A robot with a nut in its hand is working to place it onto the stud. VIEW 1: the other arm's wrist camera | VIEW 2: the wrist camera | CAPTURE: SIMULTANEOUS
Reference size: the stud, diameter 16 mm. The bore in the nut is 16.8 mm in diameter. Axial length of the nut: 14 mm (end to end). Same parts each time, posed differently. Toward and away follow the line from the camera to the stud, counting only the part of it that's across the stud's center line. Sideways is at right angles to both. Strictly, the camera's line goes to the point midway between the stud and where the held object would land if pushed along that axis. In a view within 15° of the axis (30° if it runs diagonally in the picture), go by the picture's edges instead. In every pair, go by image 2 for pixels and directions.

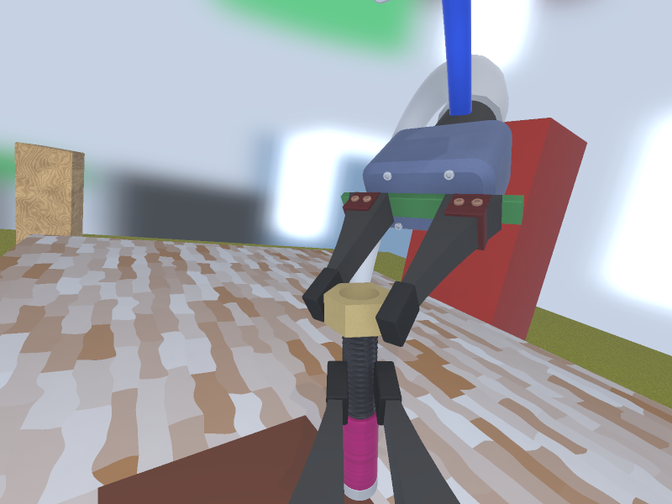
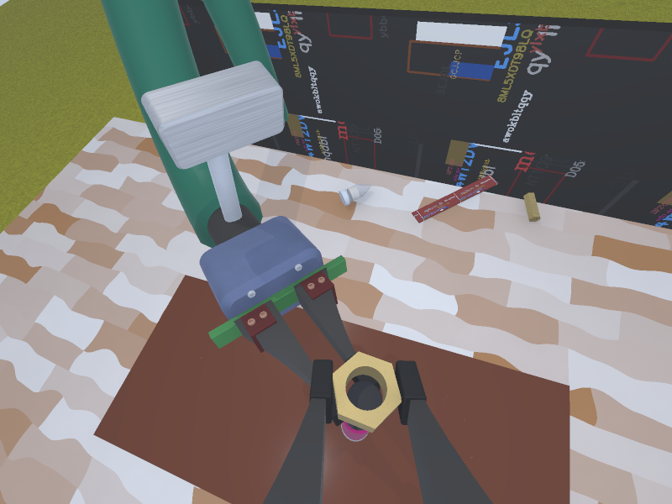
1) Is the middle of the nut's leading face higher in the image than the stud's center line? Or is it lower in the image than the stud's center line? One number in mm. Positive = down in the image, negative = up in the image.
-2

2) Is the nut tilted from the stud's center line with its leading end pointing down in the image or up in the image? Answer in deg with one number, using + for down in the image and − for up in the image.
0

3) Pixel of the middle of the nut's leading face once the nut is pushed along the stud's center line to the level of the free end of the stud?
(363, 394)

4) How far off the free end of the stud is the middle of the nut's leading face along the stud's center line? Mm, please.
0 mm

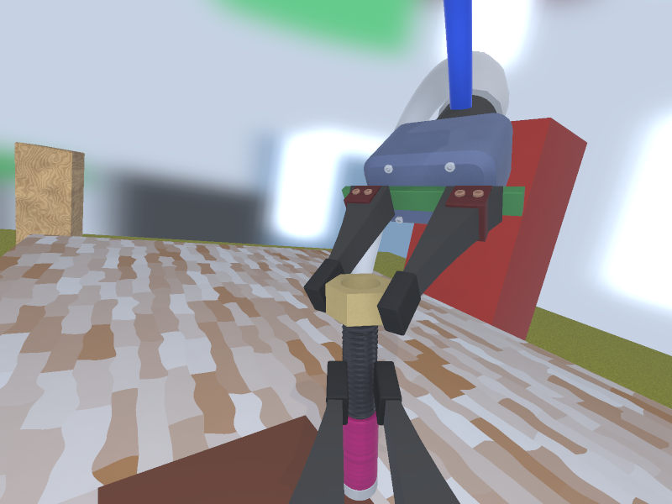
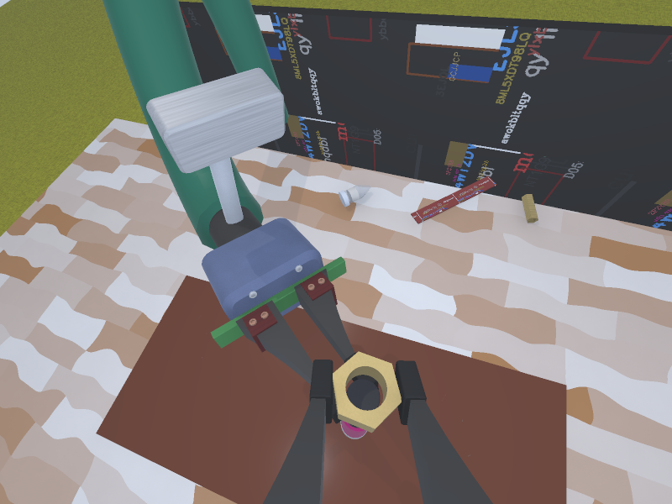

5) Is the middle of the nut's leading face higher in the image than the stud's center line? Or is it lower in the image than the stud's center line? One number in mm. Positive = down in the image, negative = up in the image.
0

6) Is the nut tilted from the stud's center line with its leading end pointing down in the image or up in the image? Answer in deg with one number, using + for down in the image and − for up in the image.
0

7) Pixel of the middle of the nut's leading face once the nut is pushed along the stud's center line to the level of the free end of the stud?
(363, 396)

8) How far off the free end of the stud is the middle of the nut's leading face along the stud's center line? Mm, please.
4 mm

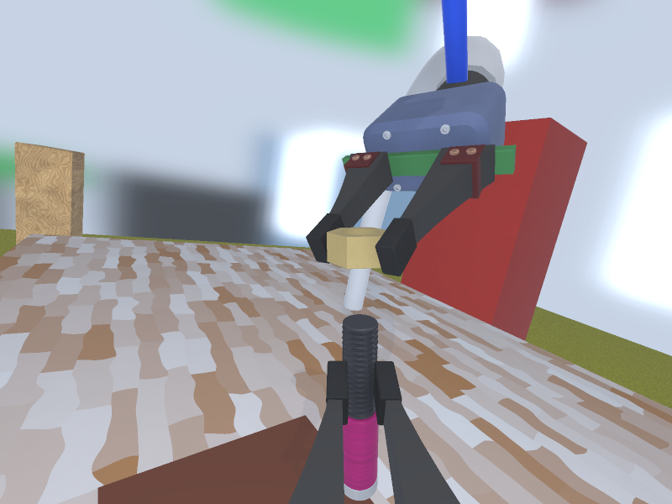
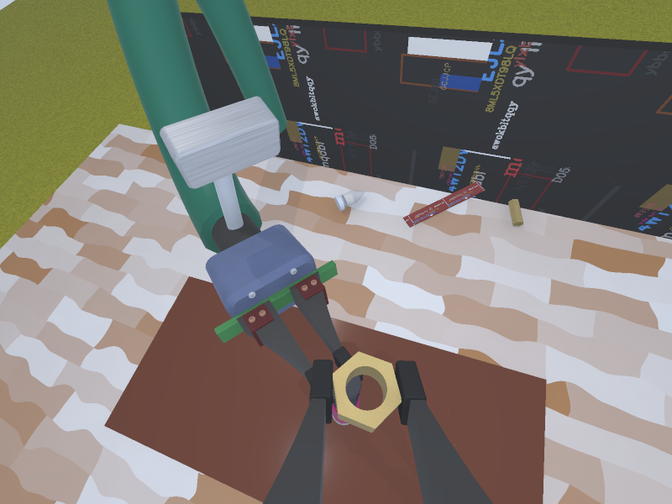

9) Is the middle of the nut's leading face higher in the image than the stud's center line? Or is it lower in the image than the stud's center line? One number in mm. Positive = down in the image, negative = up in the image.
10

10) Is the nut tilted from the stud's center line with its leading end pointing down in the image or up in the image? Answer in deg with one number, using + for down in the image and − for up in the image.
0

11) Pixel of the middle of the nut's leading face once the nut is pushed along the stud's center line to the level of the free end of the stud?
(360, 404)

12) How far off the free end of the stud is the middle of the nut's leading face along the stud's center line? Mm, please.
24 mm

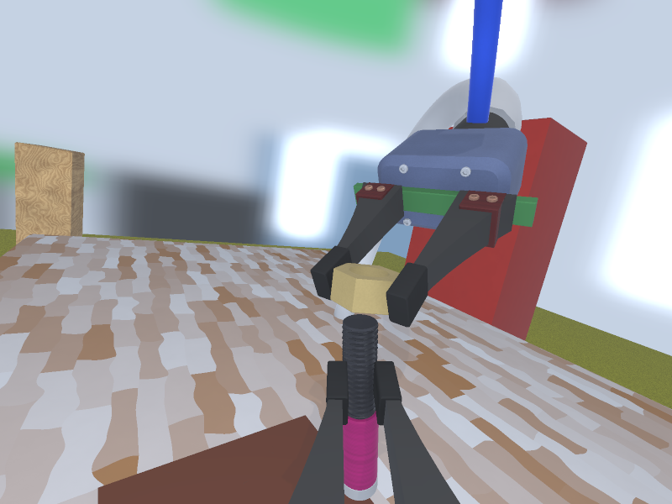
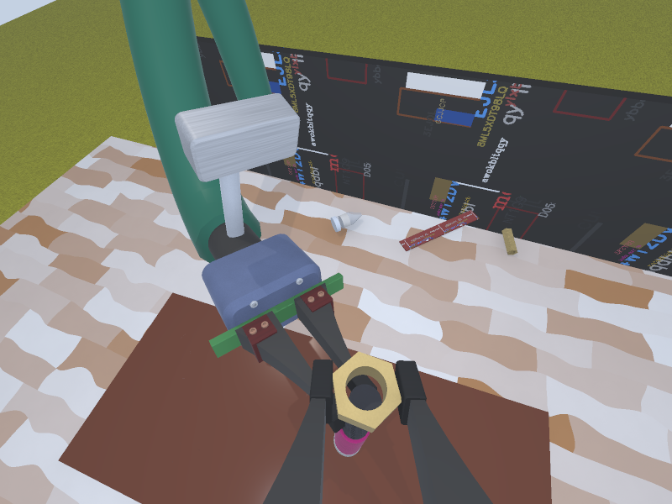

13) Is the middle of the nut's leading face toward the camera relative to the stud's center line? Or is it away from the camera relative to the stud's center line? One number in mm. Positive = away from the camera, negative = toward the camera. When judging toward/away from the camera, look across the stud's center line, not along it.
-1

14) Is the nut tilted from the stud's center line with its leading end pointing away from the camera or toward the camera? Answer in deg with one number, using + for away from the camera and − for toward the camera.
7

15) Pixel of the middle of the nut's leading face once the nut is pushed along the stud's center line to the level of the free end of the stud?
(361, 401)

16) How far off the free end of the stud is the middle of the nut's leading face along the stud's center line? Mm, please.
9 mm

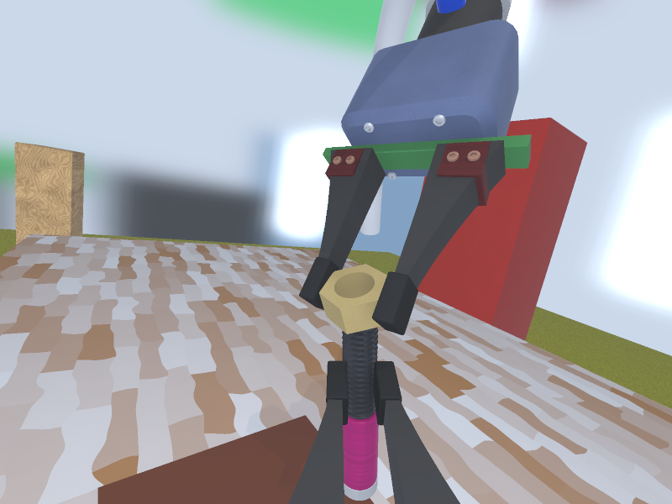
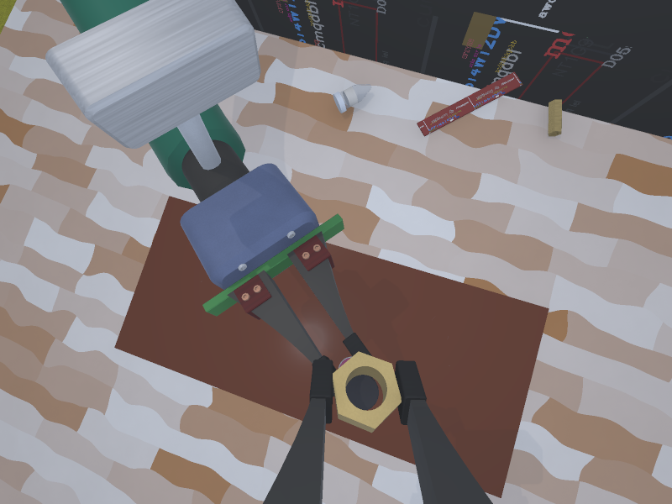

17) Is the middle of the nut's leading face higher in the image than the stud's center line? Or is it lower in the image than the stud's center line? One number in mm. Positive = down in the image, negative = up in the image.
0

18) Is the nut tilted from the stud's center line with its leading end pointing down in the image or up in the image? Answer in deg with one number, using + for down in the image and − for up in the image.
21

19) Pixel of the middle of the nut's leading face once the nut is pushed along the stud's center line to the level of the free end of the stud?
(362, 392)

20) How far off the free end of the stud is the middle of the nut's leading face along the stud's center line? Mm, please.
6 mm

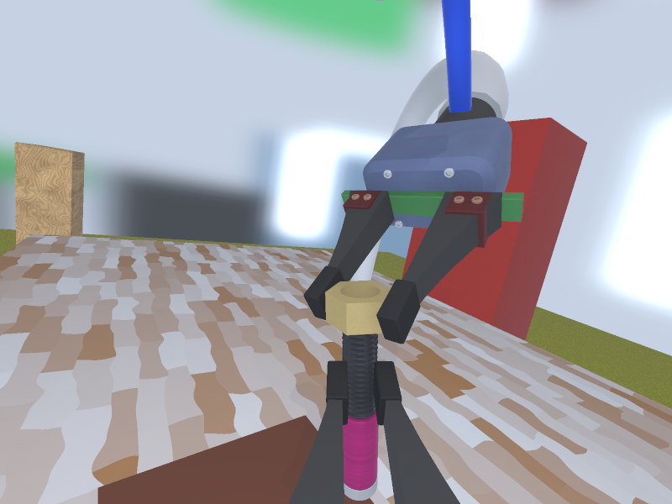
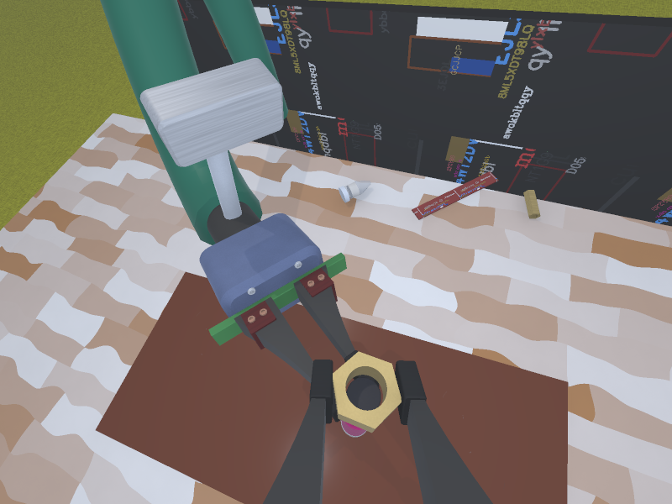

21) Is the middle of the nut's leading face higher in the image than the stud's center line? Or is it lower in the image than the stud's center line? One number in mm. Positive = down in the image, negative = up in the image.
0

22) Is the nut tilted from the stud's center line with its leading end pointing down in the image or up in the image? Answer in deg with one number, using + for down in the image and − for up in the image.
1

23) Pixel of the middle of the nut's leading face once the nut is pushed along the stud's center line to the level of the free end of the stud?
(363, 394)

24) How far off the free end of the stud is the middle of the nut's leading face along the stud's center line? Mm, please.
1 mm
